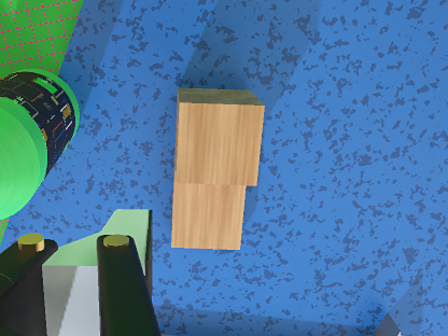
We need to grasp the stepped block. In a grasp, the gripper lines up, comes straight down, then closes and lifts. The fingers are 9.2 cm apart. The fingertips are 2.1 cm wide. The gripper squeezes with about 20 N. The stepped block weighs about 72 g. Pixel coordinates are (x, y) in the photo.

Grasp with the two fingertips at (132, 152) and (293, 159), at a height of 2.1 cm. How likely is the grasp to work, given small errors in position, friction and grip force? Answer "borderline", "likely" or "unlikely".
likely
